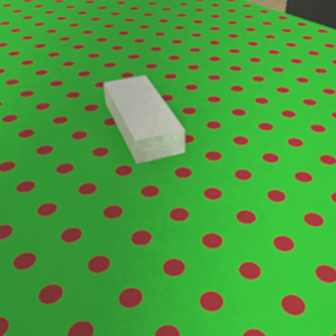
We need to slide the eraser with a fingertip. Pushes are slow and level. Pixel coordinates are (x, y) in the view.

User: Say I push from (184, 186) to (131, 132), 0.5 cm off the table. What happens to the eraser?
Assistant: It slides, and turns clockwise by about 20° (seen from above).
